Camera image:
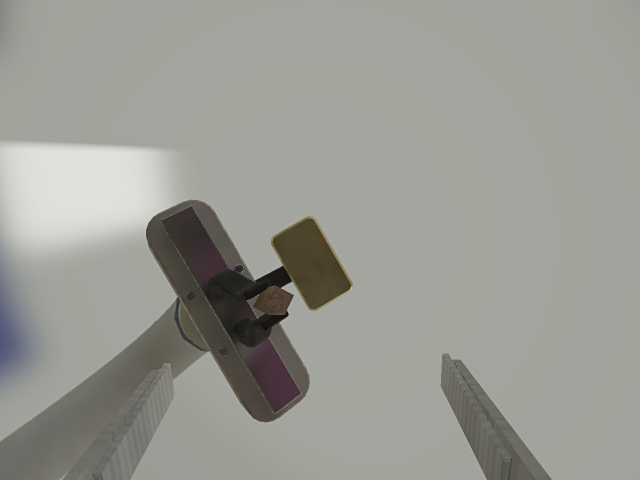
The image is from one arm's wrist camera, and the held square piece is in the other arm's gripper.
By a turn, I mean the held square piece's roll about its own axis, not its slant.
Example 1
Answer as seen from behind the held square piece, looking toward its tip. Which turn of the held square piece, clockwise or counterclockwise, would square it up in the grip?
counterclockwise

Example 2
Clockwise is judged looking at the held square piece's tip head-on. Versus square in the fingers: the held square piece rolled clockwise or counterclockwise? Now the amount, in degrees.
counterclockwise, 32 degrees

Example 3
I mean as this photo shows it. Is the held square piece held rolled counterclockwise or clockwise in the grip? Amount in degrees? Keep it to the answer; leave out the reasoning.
counterclockwise, 32 degrees
